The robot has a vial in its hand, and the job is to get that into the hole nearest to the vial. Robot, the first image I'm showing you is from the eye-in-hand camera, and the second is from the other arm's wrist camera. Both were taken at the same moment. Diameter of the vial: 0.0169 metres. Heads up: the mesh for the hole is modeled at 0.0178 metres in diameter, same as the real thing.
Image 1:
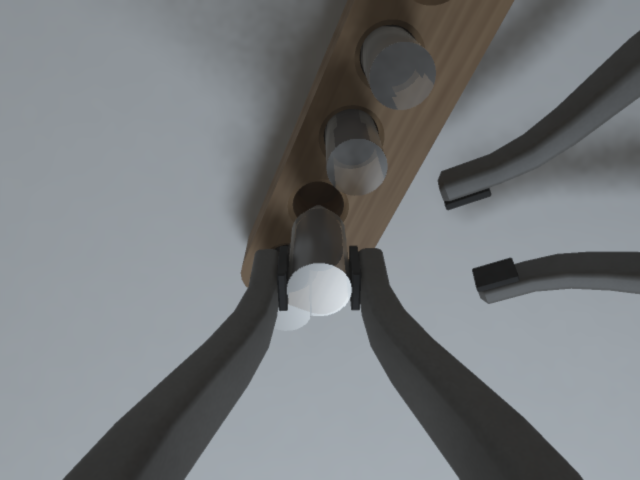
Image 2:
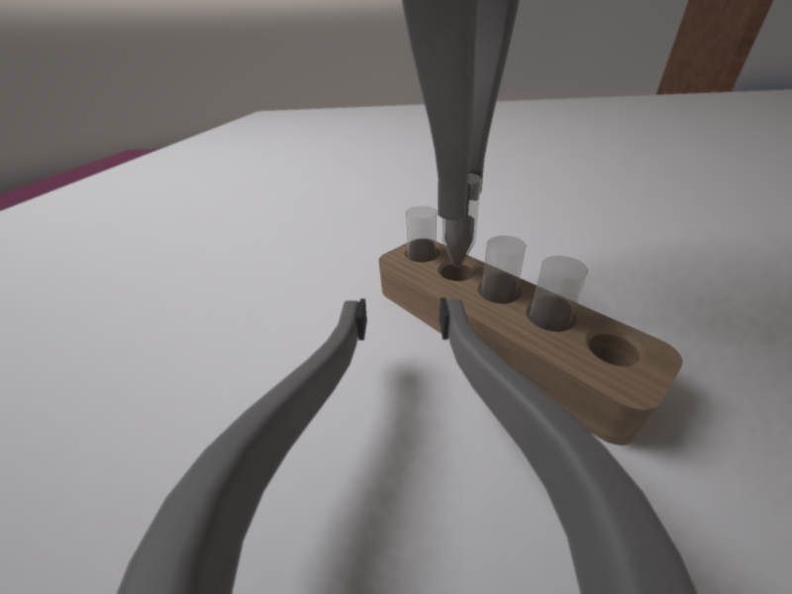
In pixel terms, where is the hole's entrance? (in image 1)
[318, 207]
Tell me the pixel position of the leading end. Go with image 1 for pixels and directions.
[318, 210]
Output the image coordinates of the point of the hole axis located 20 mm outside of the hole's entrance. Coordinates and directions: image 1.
[318, 235]
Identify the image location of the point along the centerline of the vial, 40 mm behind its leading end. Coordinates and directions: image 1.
[319, 276]
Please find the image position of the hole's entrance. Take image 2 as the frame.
[457, 270]
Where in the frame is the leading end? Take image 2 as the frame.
[457, 265]
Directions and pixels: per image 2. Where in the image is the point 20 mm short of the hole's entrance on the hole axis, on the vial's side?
[459, 236]
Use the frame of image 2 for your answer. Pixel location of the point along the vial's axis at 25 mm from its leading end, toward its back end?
[459, 222]
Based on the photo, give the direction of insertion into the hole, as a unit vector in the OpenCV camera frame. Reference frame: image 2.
[0.05, 0.80, 0.60]
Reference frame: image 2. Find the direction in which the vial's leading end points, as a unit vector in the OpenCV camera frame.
[0.05, 0.80, 0.60]
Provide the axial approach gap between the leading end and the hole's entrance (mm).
3 mm
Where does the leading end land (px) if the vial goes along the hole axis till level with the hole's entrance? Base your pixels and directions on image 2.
[457, 270]
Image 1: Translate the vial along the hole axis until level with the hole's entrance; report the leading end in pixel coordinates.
[318, 207]
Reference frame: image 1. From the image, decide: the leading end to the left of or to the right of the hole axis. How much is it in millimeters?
0 mm
